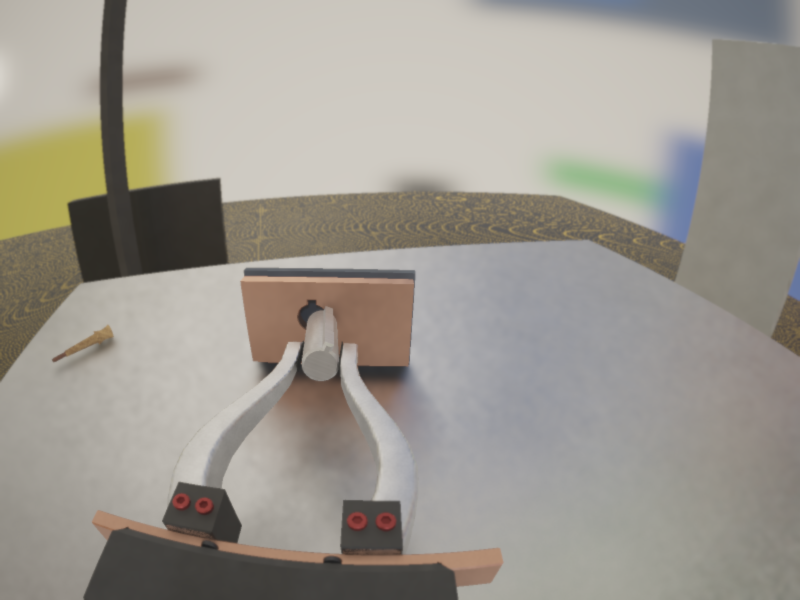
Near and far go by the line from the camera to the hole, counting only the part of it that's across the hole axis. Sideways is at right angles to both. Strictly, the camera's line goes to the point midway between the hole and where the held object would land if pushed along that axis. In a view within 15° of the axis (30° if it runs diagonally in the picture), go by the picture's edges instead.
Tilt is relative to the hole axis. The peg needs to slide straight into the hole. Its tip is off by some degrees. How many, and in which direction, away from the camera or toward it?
10 degrees, away from the camera.
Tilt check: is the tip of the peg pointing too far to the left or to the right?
left
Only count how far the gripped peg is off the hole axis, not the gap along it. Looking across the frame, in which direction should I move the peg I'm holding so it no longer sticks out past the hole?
To the left.
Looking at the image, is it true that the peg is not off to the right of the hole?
No
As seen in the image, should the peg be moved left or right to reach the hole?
Left
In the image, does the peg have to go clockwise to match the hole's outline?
No.
